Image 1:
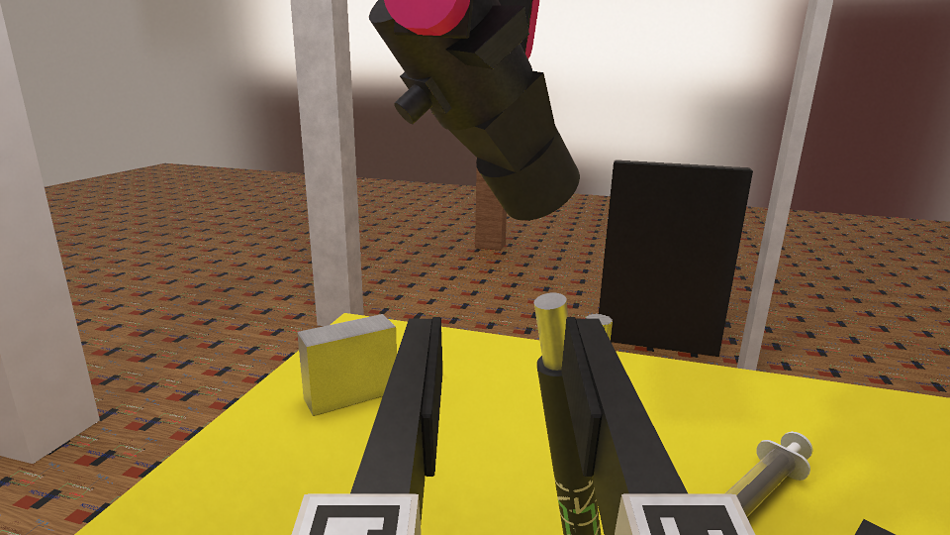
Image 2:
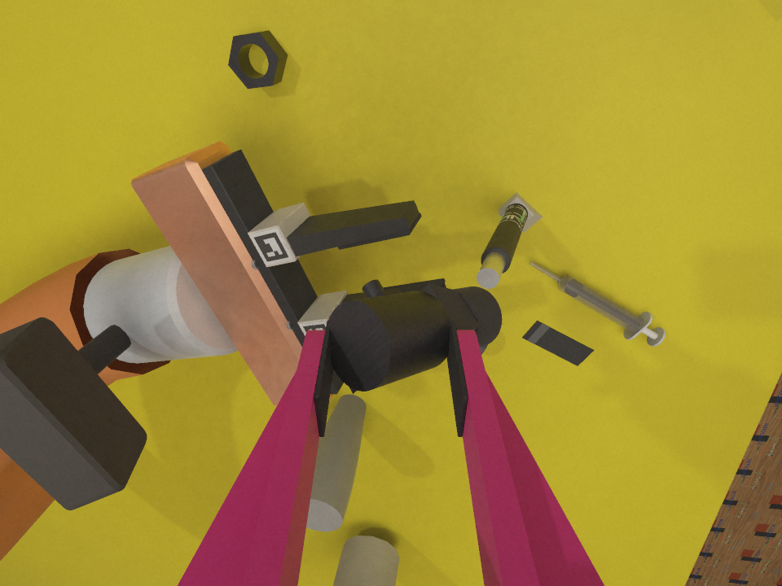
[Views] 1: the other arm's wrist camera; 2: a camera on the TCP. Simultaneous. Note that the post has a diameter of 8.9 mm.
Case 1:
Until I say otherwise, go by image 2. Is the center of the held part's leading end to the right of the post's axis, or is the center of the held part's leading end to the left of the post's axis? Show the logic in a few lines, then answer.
Leading end at (475, 316), post at (487, 278)
Gap along the axis ≈ 31.7 mm
Pushed straight on, it lands at (489, 281)
Its miss has a component of 3.2 px right
Scale that way ≈ 2.57 px/mm
Offset = 3.2 / 2.57 = 1.2 mm
Answer: Right

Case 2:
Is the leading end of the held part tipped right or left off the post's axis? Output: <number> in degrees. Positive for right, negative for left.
26

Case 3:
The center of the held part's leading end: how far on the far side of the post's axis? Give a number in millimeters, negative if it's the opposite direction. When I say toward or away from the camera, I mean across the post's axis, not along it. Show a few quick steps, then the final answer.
Image 2: leading end at (475, 316), post at (487, 278)
Image 1: leading end at (541, 190), post at (550, 300)
Let g be the gap along the axis, d the offset away from image 2's camera, and s the offset to the right in image 2
s ≈ 1.2 mm
In image 2 it looks 13.5 mm out along the axis: 0.4 g + 0.92 d - 0.01 s = 13.5
In image 1 it looks 27.6 mm out along the axis: 0.86 g - 0.27 d + 0.43 s = 27.6
Solving: g = 31.8 mm, d = 0.9 mm
Answer: 0.9

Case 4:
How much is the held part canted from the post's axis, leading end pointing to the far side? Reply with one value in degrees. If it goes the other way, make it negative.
7
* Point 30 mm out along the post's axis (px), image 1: (536, 198)
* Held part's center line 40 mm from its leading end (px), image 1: (461, 55)
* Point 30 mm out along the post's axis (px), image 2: (473, 310)
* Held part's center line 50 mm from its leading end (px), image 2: (372, 341)
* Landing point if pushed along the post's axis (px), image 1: (555, 299)
